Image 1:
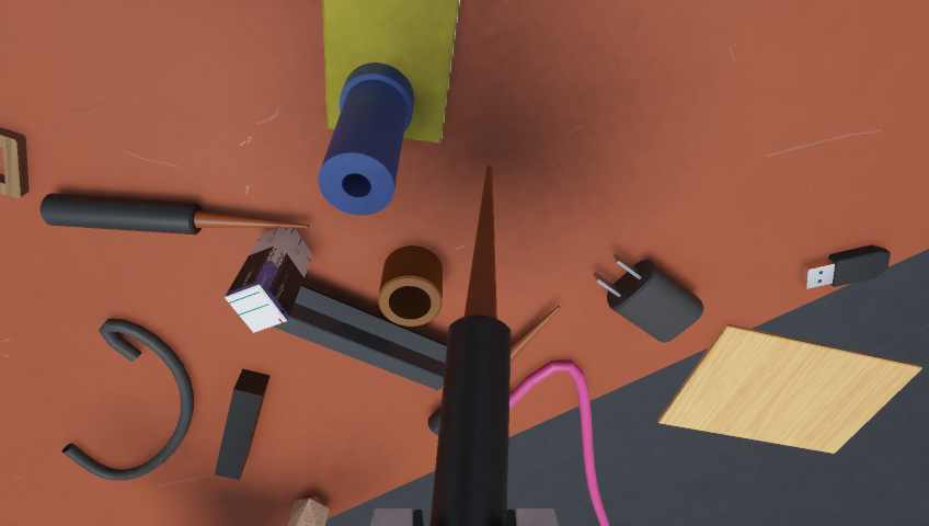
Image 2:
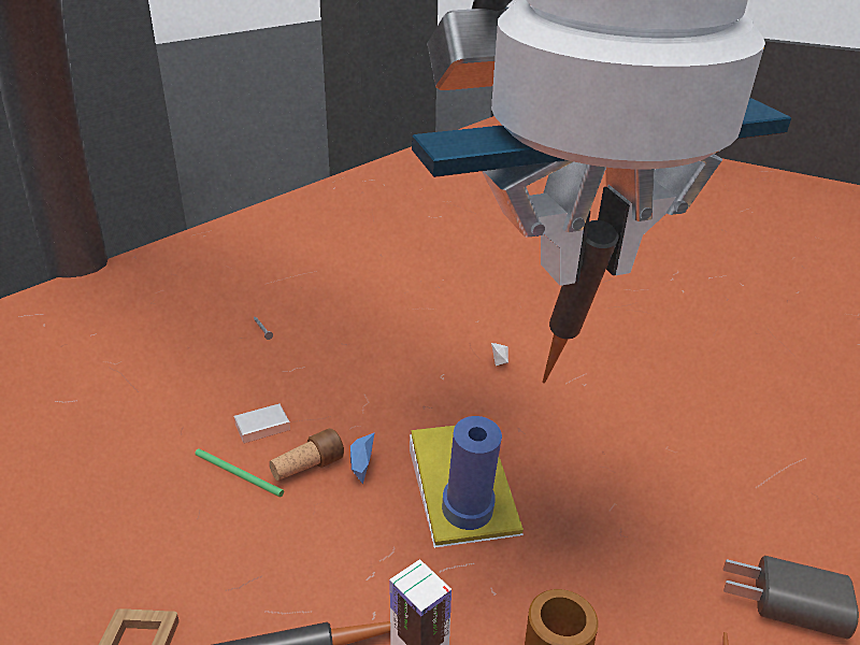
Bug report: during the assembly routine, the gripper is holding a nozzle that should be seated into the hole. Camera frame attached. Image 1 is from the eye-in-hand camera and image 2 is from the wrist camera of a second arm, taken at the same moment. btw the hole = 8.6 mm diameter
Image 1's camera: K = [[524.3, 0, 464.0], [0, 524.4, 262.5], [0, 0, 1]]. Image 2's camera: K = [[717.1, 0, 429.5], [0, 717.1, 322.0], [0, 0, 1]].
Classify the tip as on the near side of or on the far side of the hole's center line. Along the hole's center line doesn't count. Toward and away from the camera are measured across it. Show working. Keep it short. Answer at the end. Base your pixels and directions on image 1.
Image 1: tip at (489, 167), hole at (356, 185)
Image 2: tip at (543, 382), hole at (477, 434)
Let g be the gap along the axis, d the offset away from image 1's camera, and s the offset to the right in image 1
s ≈ 36.1 mm
In image 1 it looks -14.0 mm out along the axis: 0.6 g + 0.79 d - 0.15 s = -14.0
In image 2 it looks 29.1 mm out along the axis: 0.66 g - 0.71 d + 0.25 s = 29.1
Solving: g = 10.3 mm, d = -18.7 mm
Answer: Near side
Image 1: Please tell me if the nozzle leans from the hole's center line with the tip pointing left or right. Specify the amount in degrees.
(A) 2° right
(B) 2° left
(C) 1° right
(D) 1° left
A
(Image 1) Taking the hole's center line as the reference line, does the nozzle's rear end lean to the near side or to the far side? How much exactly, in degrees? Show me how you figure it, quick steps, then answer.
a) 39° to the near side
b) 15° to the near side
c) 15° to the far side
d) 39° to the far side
Tip at (489, 167)
50 mm back along its center line: (479, 342)
If it were straight, that would be at (498, 310)
The difference has a component of 41.0 px to the far side
At about 3.23 px/mm, that's 41.0 / 3.23 = 12.7 mm
Its rear end leans asin(12.7 / 50) = 15° that way, so its tip points to the near side
Answer: c
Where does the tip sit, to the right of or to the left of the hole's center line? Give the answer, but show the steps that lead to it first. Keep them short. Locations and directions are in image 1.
Tip at (489, 167), hole at (356, 185)
Gap along the axis ≈ 10.4 mm
Pushed straight in, it lands at (488, 146)
Its miss has a component of 126.4 px right
Scale that way ≈ 3.51 px/mm
Offset = 126.4 / 3.51 = 36.0 mm
Answer: Right
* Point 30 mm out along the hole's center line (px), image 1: (338, 254)
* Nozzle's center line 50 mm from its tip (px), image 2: (566, 322)
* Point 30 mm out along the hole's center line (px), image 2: (483, 388)
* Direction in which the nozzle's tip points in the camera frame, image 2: [-0.06, 0.57, 0.82]
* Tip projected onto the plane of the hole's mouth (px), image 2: (540, 397)
